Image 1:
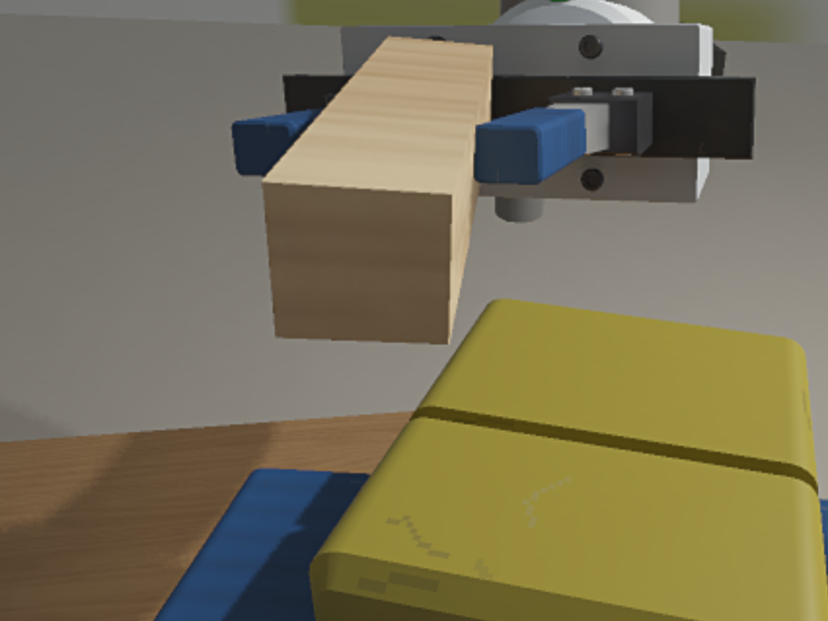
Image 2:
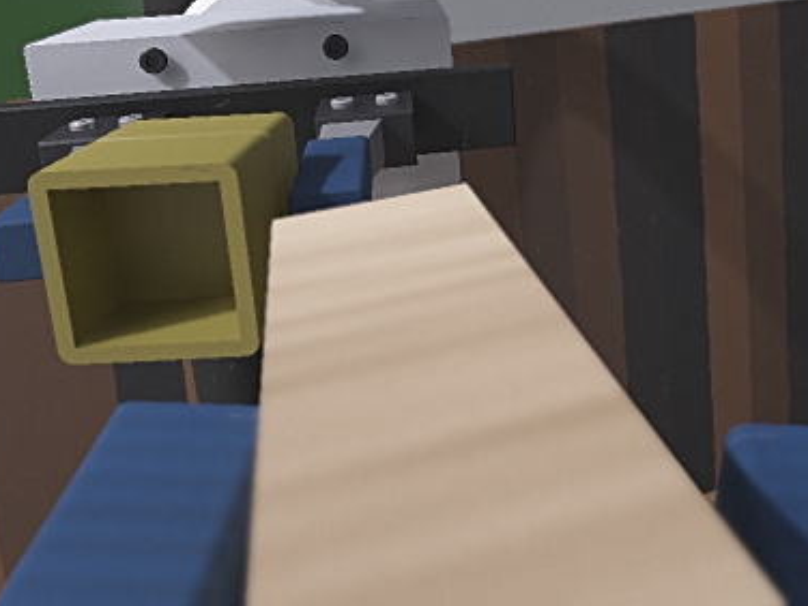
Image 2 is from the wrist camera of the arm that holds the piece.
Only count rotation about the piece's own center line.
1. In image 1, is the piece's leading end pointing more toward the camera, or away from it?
toward
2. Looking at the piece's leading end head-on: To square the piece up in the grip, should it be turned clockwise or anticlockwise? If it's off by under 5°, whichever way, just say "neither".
anticlockwise
